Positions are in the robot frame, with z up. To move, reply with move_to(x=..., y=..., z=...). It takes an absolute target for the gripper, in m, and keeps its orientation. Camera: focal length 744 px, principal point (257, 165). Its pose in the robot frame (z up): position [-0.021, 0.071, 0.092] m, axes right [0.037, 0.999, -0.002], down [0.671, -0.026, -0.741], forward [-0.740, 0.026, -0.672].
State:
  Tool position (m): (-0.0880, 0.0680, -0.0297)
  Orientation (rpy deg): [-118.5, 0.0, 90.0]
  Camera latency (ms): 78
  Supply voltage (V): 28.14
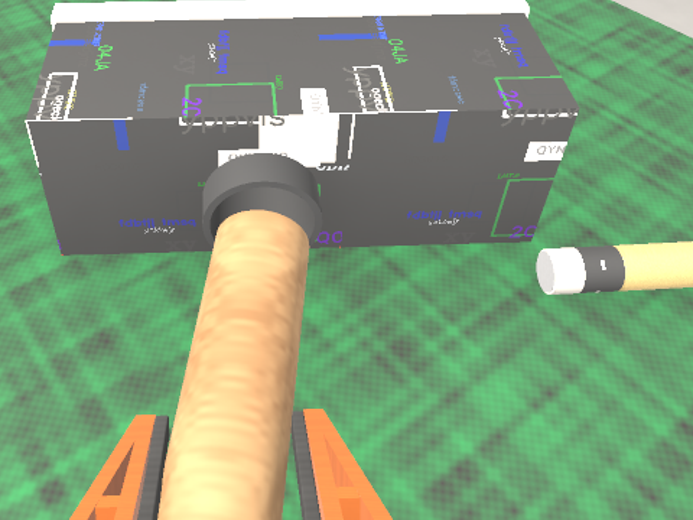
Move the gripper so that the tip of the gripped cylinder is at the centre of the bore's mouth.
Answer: move_to(x=-0.0911, y=0.0679, z=-0.0297)
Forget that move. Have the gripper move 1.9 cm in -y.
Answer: move_to(x=-0.0880, y=0.0490, z=-0.0297)
